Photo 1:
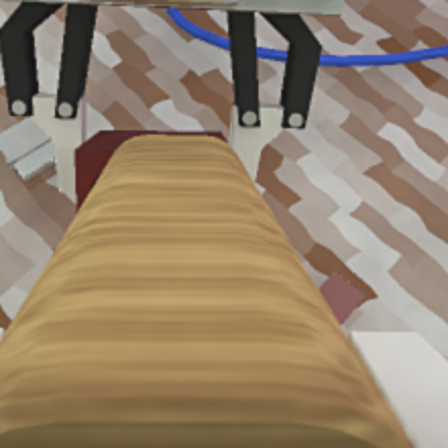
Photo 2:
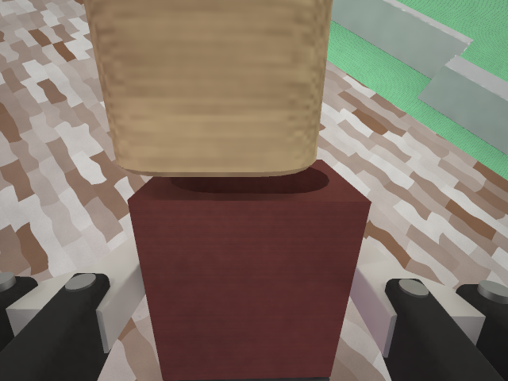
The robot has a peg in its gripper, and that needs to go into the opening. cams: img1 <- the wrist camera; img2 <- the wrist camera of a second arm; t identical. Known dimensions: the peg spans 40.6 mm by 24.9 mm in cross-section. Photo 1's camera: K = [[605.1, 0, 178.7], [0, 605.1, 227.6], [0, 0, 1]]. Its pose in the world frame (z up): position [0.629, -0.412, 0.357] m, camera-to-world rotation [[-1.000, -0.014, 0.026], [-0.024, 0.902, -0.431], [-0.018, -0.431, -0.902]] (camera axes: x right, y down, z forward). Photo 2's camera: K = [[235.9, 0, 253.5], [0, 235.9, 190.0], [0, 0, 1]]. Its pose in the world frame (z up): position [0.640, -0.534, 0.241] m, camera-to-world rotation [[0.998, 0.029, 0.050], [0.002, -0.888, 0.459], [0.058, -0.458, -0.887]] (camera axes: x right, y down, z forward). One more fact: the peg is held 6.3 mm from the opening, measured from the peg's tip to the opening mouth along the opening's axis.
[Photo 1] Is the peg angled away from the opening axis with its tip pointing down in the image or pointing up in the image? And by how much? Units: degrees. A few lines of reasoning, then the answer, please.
Tip at (175, 175)
50 mm back along its center line: (175, 219)
If it were straight, that would be at (172, 214)
The difference has a component of 5.1 px down in the image
At about 4.37 px/mm, that's 5.1 / 4.37 = 1.2 mm
Its tail end leans asin(1.2 / 50) = 1° that way, so its tip points up in the image
Final answer: 1° up
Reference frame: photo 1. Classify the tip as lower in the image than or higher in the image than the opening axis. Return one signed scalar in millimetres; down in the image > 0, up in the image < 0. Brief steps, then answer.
Tip at (175, 175), opening at (153, 203)
Gap along the axis ≈ 6.3 mm
Pushed straight in, it lands at (175, 172)
Its miss has a component of 31.2 px up in the image
Scale that way ≈ 3.13 px/mm
Offset = 31.2 / 3.13 = 10.0 mm
Final answer: -10.0
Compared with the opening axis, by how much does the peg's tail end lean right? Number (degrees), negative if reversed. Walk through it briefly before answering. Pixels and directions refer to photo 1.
Tip at (175, 175)
50 mm back along its center line: (175, 219)
If it were straight, that would be at (172, 214)
The difference has a component of 3.1 px right
At about 4.5 px/mm, that's 3.1 / 4.5 = 0.7 mm
Its tail end leans asin(0.7 / 50) = 1° that way, so its tip points left
Final answer: 1
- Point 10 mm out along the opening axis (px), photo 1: (152, 210)
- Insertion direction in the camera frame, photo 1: [0.01, -0.26, 0.97]
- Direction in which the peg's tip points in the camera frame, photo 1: [-0.01, -0.28, 0.96]
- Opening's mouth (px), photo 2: (250, 174)
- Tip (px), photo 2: (220, 161)
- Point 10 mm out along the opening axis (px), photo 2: (250, 136)
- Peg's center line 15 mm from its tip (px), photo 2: (216, 85)
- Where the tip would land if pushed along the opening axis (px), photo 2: (220, 188)
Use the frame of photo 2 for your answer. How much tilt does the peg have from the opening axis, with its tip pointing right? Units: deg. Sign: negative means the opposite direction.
1
